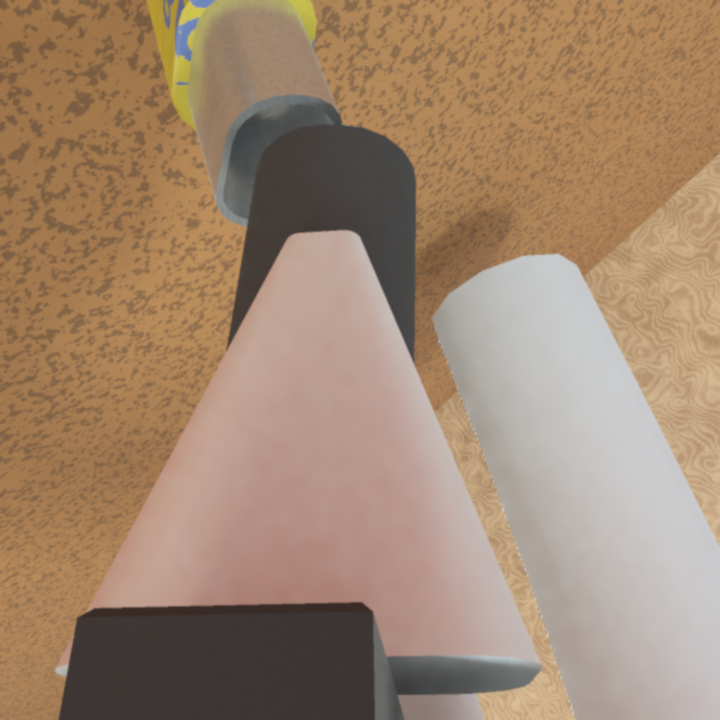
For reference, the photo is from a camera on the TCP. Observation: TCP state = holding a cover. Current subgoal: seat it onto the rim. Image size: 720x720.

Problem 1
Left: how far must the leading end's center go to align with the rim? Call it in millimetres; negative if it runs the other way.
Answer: 6.4
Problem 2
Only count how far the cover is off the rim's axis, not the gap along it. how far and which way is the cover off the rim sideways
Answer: 6.4 mm right
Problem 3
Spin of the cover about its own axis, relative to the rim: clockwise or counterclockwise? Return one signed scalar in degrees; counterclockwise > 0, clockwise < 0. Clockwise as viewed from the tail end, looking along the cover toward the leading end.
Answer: 18
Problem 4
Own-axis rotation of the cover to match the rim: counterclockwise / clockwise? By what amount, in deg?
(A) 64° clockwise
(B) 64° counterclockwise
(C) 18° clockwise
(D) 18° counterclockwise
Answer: C
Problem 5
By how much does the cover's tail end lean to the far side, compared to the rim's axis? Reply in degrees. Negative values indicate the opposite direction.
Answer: -6
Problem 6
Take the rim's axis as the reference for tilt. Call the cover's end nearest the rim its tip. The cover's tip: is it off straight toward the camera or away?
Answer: Away, by 6°.
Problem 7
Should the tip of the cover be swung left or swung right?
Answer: It should be swung left.
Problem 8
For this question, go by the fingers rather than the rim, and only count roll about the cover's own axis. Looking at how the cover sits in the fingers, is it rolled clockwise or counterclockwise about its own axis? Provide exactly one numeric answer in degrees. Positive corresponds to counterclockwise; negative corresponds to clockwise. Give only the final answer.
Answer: -3
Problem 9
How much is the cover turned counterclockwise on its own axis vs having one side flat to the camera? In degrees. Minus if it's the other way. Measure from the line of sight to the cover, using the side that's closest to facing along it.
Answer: 7
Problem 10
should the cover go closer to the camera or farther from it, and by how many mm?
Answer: closer to the camera, 2.8 mm
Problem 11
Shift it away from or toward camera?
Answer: Toward
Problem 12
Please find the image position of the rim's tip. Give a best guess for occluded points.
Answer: (278, 167)
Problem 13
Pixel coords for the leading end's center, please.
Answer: (338, 207)
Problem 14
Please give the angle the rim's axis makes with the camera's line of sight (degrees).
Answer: 47°
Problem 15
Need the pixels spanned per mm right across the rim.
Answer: 6.7
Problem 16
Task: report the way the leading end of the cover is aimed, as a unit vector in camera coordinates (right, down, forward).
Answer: [0.06, -0.85, 0.52]
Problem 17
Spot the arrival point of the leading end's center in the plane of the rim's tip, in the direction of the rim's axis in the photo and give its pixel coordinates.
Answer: (322, 165)
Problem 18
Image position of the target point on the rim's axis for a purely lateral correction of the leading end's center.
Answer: (292, 210)
